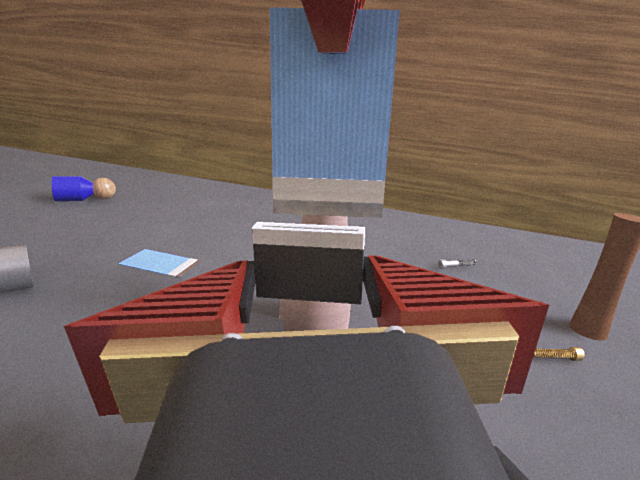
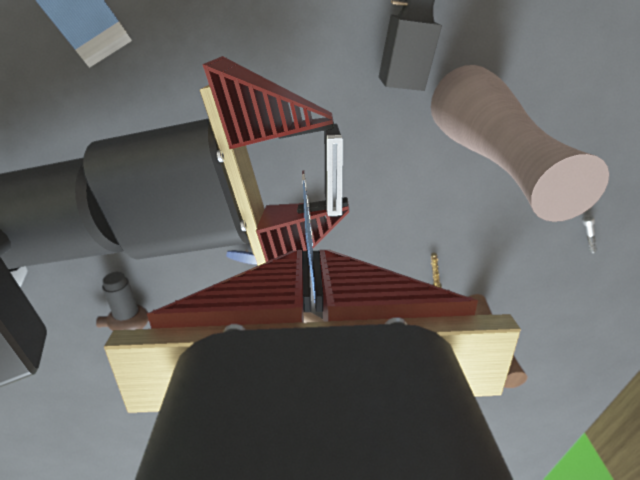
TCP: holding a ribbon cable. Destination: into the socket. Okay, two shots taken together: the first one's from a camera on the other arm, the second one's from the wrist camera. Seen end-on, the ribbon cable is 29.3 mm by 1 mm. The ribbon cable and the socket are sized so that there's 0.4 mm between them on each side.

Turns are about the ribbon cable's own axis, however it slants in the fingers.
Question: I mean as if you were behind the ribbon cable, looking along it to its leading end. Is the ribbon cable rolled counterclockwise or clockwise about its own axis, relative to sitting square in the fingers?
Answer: Counterclockwise
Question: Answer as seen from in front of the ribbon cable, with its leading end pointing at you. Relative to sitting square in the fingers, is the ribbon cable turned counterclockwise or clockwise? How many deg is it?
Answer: 5° clockwise
